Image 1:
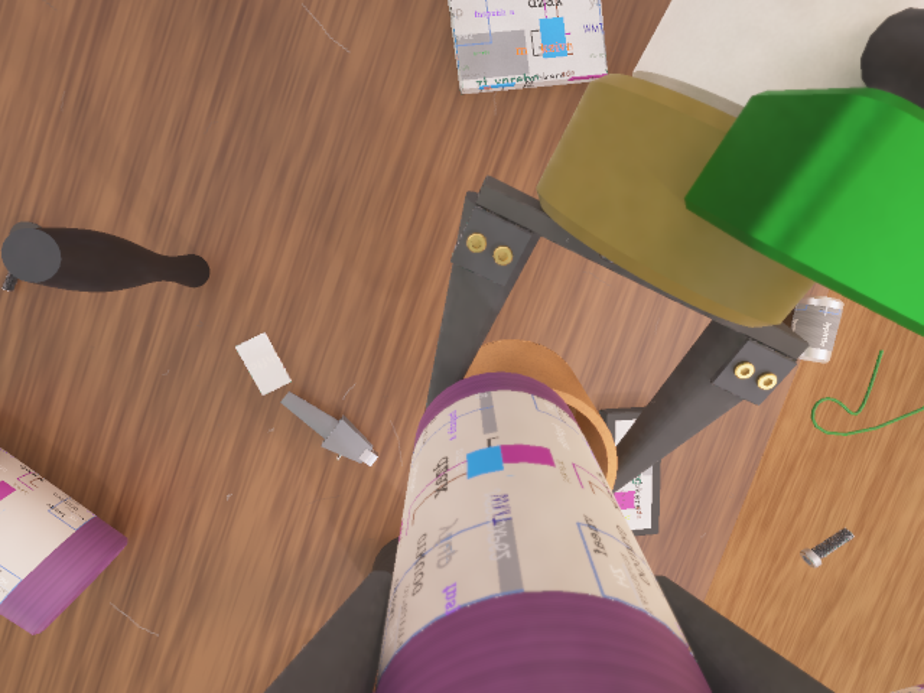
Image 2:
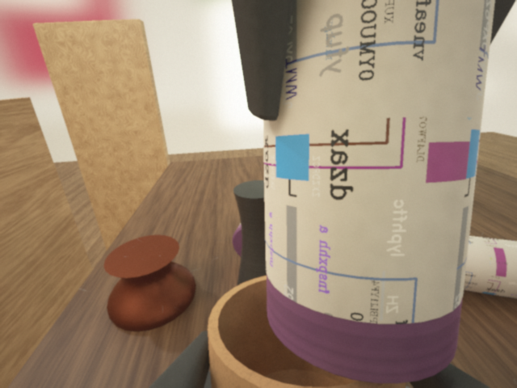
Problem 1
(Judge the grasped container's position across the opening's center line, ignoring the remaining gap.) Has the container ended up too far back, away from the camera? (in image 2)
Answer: No
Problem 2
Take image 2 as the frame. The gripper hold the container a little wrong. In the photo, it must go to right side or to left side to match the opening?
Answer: Left side
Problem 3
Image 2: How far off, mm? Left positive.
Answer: -15.4 mm
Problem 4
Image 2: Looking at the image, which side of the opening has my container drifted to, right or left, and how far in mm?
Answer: Right, 15.4 mm
